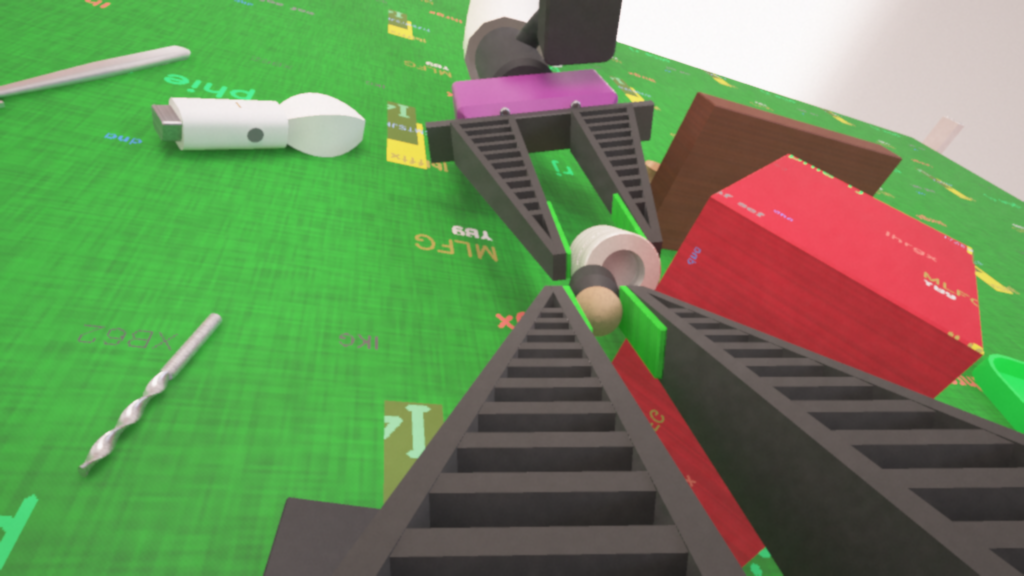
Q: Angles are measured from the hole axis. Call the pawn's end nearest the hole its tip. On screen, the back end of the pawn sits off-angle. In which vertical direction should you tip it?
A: Up
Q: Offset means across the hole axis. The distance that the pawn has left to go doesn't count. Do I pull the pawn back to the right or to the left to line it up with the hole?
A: right
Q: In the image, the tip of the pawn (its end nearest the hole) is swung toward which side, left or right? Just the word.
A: right
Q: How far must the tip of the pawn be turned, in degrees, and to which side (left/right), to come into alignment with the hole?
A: 12 degrees, left
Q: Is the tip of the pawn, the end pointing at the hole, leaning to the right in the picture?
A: Yes
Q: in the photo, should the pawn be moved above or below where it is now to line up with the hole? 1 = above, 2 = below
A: 1
